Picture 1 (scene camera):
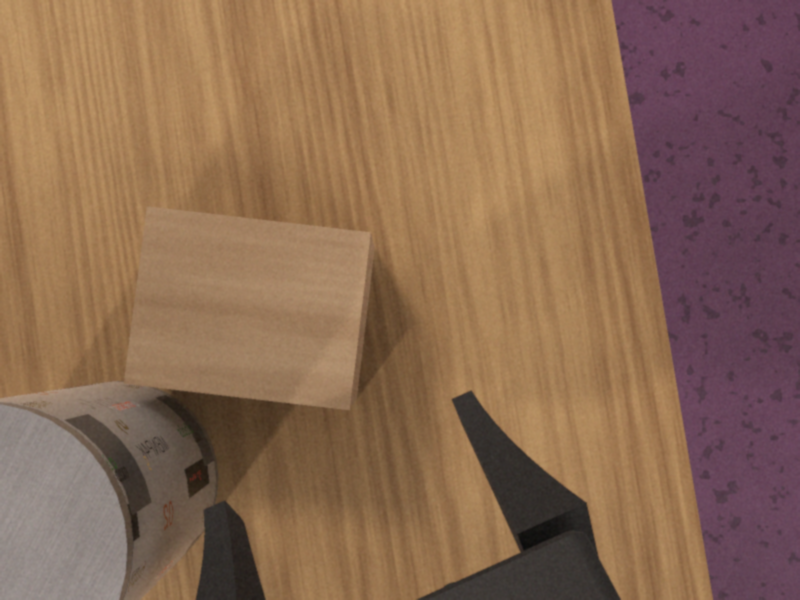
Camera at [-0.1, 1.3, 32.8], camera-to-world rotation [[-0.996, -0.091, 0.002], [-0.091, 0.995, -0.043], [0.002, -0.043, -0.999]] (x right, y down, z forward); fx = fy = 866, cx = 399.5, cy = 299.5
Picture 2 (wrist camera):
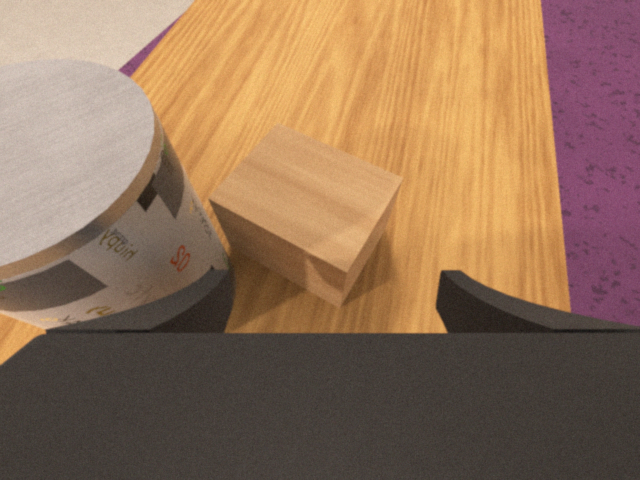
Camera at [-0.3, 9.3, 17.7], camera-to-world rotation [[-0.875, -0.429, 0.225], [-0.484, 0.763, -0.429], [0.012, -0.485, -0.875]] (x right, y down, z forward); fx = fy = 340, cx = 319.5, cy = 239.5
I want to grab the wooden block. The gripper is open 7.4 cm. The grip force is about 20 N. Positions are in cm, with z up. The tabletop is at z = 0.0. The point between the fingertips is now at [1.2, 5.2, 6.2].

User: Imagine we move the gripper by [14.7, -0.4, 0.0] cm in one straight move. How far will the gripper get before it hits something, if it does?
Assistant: About 1.0 cm

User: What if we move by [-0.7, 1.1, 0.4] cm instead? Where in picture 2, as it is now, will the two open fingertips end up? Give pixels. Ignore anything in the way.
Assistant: [224, 322] and [449, 322]

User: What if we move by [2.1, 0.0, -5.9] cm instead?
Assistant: [221, 310] and [363, 310]

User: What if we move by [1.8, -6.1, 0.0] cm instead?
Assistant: [280, 158] and [445, 159]

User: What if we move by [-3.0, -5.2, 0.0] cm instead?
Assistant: [369, 216] and [551, 216]
